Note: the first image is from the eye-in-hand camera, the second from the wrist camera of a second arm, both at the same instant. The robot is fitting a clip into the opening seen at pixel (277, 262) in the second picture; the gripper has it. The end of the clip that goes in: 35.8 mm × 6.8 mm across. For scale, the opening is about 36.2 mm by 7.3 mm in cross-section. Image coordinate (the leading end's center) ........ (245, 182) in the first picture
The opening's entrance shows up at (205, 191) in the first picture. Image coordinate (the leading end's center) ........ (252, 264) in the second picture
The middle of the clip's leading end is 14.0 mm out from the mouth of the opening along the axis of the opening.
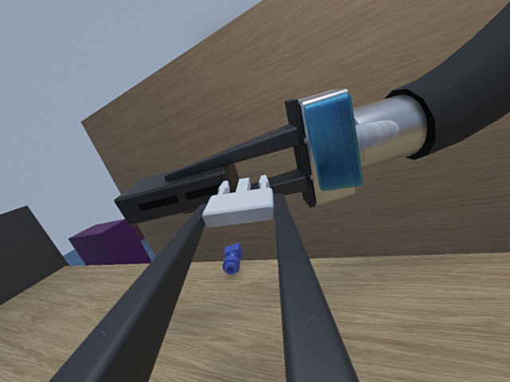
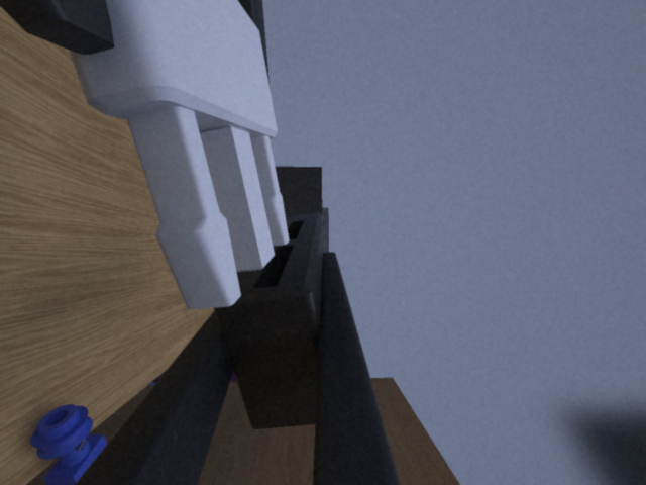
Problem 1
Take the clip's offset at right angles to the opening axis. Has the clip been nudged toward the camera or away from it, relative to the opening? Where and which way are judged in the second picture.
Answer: Toward it
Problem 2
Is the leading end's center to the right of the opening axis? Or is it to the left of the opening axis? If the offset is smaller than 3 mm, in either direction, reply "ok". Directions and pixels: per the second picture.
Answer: left
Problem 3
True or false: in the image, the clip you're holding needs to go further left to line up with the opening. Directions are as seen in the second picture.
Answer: False
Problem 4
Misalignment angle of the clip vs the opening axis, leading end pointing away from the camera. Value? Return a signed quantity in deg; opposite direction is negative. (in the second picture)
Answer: -2
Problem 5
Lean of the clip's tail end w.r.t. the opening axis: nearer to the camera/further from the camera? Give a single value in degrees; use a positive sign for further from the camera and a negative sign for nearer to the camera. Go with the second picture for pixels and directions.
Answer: 2
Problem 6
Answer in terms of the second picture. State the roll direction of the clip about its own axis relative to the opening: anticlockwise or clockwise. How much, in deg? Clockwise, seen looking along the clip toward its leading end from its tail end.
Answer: clockwise, 5 degrees
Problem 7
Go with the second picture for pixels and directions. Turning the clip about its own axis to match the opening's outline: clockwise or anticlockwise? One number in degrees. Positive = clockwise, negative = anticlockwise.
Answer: -5
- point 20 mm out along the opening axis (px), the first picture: (199, 203)
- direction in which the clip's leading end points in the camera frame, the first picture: [0.04, -0.44, 0.89]
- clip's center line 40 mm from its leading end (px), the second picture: (195, 21)
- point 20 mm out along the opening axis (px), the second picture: (264, 205)
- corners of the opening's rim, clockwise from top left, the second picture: (277, 246), (294, 244), (277, 285), (252, 289)
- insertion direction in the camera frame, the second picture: [0.15, 0.94, 0.30]
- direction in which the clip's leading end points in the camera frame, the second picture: [0.15, 0.95, 0.26]
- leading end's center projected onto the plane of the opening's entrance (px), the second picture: (268, 326)
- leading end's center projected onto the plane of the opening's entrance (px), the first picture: (245, 175)
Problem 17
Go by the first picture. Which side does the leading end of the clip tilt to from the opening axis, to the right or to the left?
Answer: right
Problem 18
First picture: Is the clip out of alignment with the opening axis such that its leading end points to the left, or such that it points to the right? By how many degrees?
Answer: right, 2 degrees
